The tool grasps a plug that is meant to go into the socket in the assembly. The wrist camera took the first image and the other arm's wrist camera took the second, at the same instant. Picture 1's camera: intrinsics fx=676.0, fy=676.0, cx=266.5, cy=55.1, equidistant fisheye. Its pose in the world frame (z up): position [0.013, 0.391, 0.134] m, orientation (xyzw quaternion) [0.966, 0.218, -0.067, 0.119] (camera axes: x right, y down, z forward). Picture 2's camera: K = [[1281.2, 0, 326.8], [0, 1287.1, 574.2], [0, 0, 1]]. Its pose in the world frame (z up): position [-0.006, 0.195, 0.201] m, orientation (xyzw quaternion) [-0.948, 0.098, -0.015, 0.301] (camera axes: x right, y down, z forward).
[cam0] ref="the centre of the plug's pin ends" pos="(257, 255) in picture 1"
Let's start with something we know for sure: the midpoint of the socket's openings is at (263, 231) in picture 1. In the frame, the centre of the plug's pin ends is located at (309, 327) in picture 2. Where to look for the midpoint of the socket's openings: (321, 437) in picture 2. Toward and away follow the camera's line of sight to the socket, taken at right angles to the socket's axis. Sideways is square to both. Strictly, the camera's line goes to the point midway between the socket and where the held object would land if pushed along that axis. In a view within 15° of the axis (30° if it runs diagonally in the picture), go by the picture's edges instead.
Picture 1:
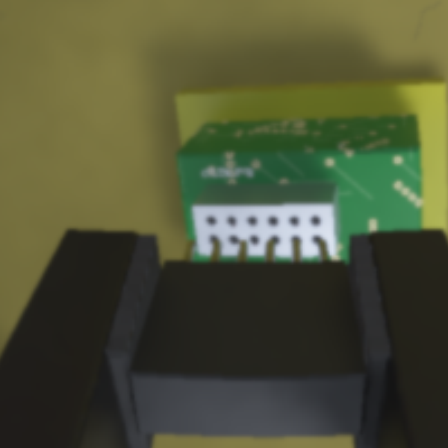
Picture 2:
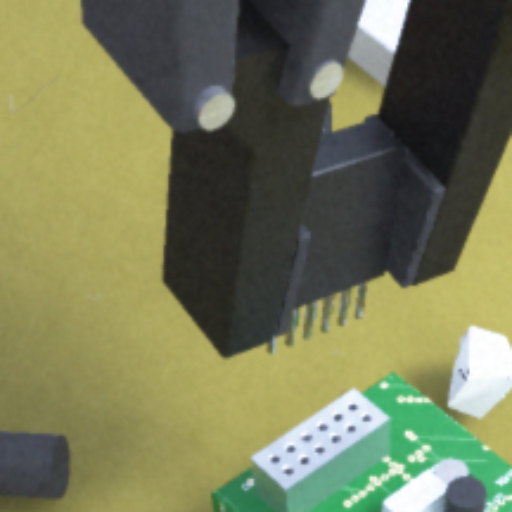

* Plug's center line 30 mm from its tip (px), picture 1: (248, 399)
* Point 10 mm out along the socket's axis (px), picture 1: (251, 259)
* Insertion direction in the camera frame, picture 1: [0.18, -0.20, 0.96]
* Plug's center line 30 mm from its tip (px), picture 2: (328, 160)
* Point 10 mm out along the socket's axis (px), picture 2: (318, 397)
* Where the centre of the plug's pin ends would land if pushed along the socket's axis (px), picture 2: (313, 409)
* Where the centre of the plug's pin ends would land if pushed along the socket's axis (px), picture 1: (280, 199)

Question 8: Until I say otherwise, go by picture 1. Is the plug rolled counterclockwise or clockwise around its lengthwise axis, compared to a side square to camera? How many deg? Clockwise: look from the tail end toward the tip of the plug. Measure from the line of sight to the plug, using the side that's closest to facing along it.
Counterclockwise, 4.0°

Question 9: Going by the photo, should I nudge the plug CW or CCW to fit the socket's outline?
Nudge it 4.4° CCW.

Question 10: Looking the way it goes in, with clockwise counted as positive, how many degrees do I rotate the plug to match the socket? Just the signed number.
-4.4

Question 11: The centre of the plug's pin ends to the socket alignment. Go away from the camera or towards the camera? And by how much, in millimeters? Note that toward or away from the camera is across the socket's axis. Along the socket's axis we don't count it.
Away, 7 mm

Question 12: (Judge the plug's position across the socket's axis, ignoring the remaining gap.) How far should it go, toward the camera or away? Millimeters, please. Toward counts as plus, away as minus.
-7 mm

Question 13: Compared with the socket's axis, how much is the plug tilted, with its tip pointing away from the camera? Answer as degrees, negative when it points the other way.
3.7

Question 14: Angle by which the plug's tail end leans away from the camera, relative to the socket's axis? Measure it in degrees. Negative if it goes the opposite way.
-3.7

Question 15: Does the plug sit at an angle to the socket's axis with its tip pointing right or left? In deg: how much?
Left, 8.9°

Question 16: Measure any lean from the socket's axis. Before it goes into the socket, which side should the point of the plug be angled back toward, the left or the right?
It should be angled back toward the right.

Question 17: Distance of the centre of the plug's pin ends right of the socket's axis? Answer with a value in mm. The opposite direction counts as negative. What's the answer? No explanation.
1

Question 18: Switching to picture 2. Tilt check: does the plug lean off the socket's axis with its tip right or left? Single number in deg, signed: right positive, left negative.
-7.8

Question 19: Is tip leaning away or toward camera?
toward

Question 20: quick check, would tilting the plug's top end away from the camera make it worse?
yes
